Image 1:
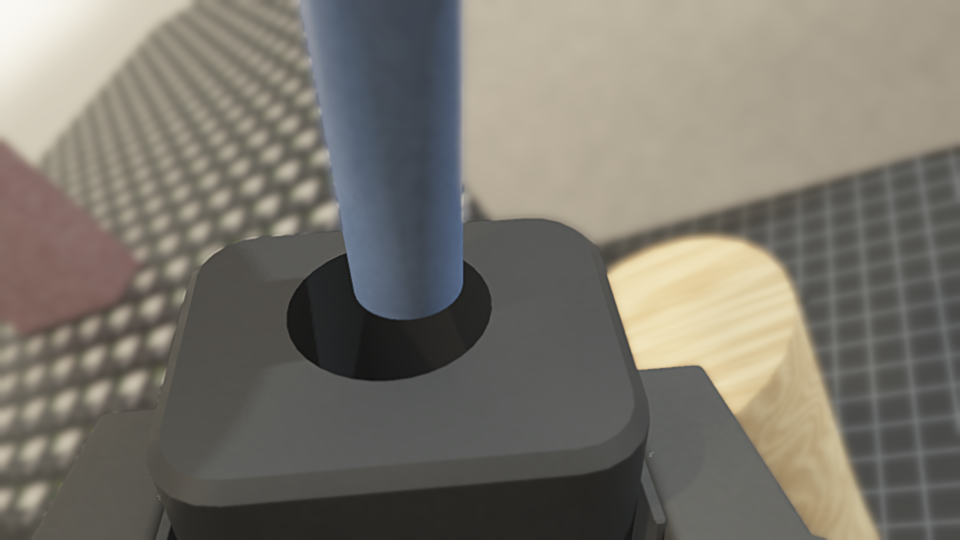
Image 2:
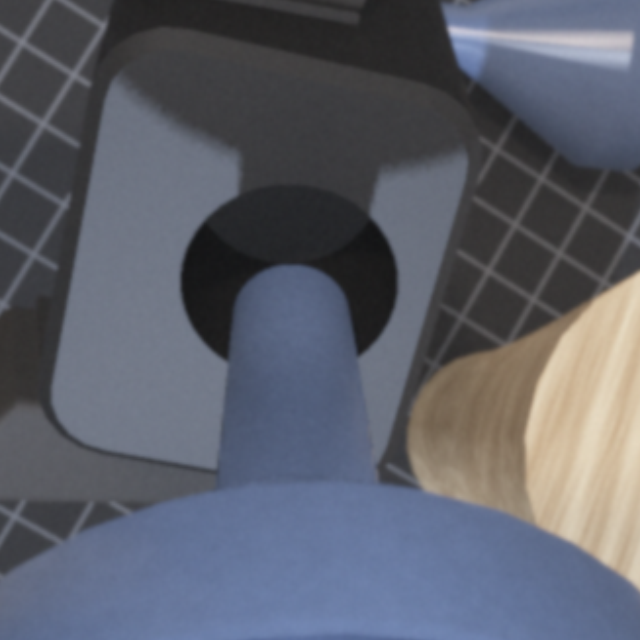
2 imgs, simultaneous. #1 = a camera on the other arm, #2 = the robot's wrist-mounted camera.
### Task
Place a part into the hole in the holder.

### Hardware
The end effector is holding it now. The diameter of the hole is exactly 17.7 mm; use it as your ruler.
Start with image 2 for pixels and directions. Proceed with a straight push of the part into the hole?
Yes. It's lined up and straight, so slide it straight in.
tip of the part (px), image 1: (408, 282)
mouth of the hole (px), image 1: (389, 306)
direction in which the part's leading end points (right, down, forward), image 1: [0.02, 0.77, 0.63]
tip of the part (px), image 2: (291, 317)
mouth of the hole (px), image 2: (289, 284)
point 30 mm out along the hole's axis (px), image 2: (295, 484)
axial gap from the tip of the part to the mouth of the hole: 2 mm
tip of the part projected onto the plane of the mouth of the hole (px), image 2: (291, 305)
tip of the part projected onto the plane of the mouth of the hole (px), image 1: (410, 300)
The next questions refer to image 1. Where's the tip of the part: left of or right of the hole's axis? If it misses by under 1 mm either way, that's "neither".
right
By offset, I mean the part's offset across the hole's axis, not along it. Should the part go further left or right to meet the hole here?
left
